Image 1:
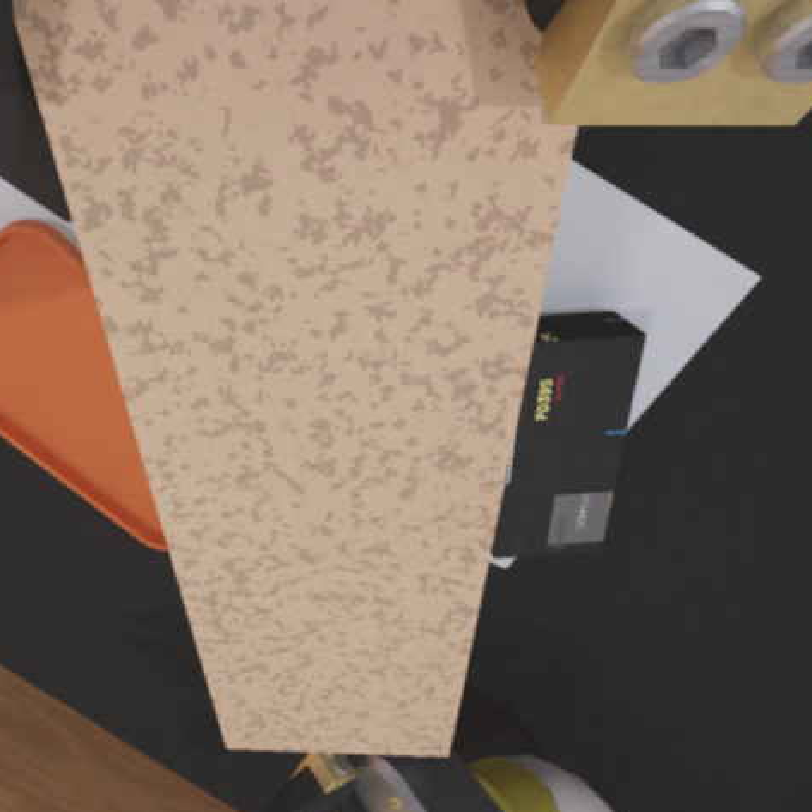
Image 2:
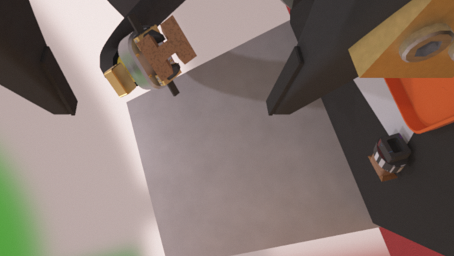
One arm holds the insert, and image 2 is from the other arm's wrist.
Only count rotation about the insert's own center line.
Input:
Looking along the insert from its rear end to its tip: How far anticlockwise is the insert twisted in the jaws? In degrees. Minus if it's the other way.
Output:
-4
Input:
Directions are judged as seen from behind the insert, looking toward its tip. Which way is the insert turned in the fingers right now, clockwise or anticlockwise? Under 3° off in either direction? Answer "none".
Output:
Clockwise
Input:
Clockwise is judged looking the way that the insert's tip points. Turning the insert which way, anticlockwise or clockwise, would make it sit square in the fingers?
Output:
Anticlockwise
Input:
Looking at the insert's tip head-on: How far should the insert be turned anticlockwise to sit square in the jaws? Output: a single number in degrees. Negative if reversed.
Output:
-4
